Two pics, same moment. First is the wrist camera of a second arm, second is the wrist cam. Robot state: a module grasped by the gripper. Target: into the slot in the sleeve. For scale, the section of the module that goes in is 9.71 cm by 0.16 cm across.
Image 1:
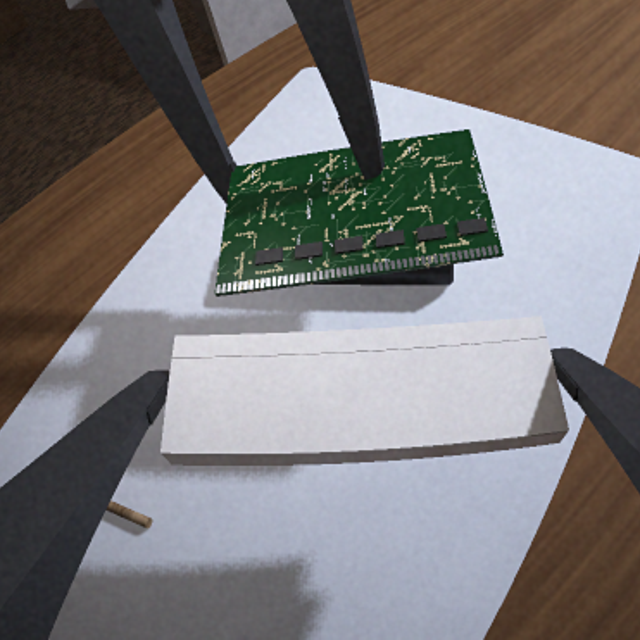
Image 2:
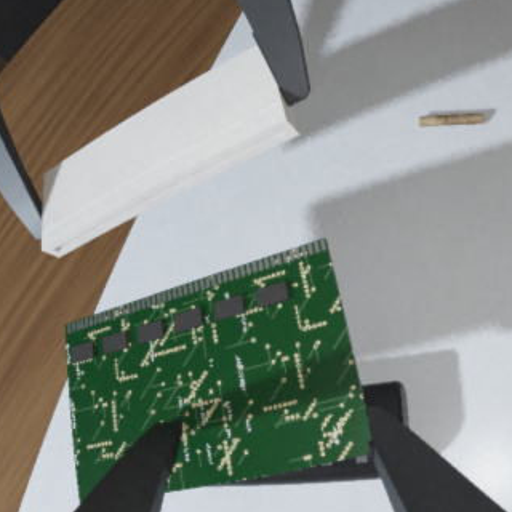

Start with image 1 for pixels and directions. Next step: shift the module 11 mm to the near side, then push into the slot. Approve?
Not yet. Twist the module 8.2° counterclockwise, as seen from its tail end. Then make that move, and push it straight in.
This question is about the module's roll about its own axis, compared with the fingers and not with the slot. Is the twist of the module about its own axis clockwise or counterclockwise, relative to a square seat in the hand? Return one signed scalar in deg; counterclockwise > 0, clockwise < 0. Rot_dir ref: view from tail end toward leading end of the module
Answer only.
20.3
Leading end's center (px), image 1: (355, 277)
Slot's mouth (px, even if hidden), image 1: (358, 337)
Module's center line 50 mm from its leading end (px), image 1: (350, 171)
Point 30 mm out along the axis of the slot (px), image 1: (354, 254)
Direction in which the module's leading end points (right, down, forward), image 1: [0.06, 0.75, -0.66]
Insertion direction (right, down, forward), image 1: [0.06, 0.75, -0.66]
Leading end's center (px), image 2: (181, 285)
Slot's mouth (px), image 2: (153, 196)
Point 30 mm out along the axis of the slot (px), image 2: (161, 278)
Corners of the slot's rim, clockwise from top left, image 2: (55, 248), (276, 131), (281, 136), (61, 250)
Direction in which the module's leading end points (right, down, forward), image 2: [-0.17, -0.91, 0.38]
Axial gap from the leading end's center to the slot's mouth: 29 mm
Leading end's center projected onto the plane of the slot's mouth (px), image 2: (173, 208)
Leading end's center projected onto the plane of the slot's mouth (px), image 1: (359, 355)
